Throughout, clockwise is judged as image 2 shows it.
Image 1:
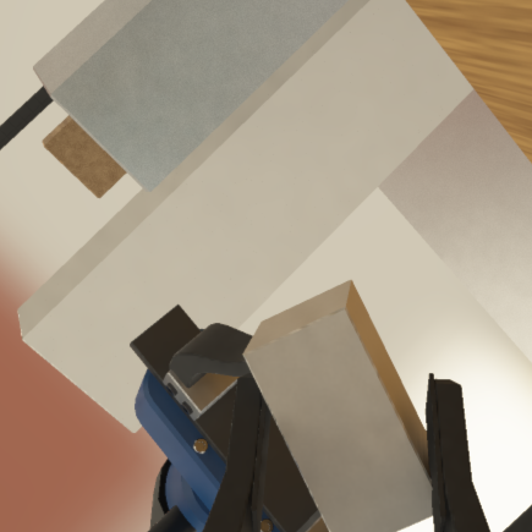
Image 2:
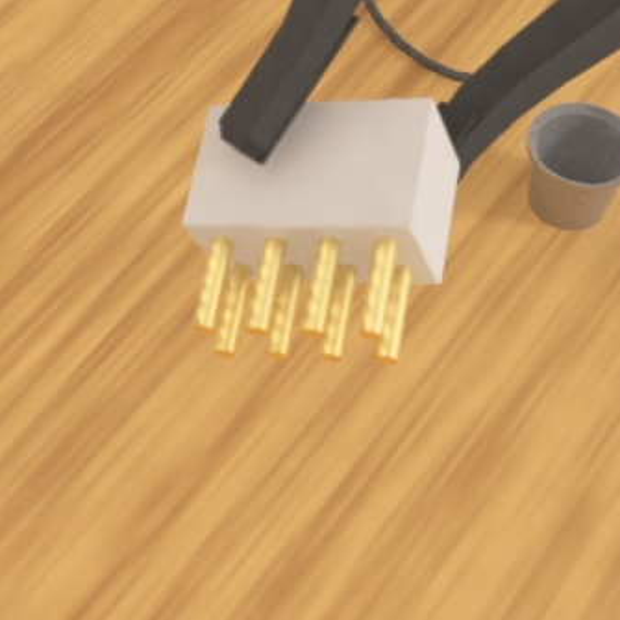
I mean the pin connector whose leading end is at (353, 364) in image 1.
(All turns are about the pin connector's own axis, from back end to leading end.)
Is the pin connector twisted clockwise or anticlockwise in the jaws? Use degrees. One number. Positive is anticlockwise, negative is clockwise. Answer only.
-27
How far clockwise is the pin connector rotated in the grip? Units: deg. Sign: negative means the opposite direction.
+27
